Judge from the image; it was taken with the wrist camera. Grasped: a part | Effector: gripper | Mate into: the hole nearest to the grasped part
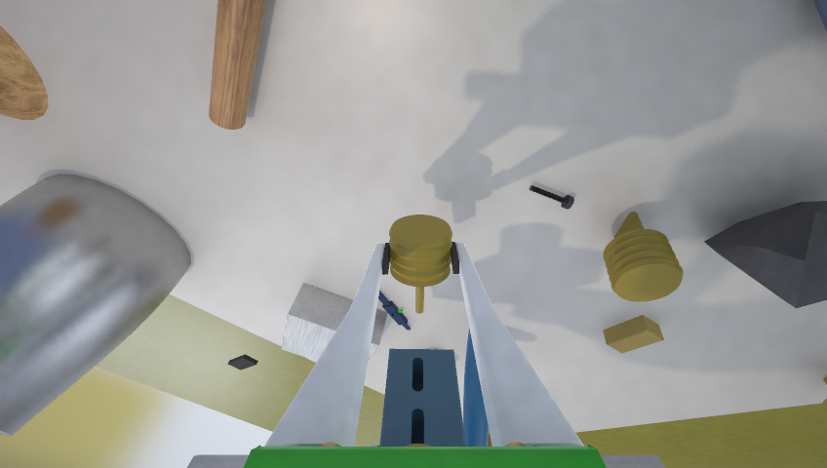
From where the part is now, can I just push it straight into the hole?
Yes. It's lined up and straight, so guide it straight in.

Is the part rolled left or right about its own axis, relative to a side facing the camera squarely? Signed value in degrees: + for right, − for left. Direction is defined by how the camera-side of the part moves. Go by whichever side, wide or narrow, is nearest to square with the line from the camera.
1

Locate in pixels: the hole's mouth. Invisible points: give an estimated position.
[417, 373]

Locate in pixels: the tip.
[419, 300]

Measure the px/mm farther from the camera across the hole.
1.4

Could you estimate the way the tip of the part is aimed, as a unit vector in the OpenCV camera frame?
[-0.01, 0.89, 0.45]

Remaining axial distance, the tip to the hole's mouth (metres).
0.0526 m

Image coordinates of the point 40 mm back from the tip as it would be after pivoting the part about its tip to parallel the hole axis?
[420, 228]

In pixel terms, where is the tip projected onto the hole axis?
[419, 299]

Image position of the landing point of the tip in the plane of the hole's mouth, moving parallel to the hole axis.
[418, 374]
